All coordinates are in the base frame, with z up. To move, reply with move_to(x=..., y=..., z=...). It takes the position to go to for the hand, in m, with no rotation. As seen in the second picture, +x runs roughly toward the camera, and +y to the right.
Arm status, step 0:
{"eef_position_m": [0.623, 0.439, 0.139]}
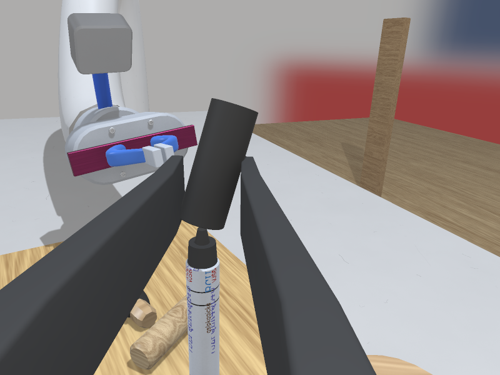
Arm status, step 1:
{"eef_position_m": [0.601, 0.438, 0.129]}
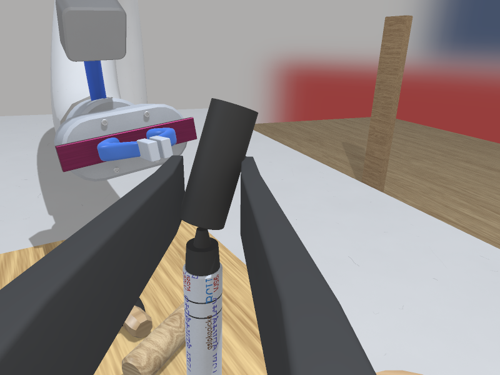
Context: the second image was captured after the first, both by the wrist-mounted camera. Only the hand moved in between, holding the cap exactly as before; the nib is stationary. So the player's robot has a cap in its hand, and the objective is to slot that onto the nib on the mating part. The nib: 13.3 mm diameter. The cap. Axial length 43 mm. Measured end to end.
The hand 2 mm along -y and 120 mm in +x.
move_to(x=0.721, y=0.436, z=0.129)
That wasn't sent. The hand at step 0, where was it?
[0.623, 0.439, 0.139]
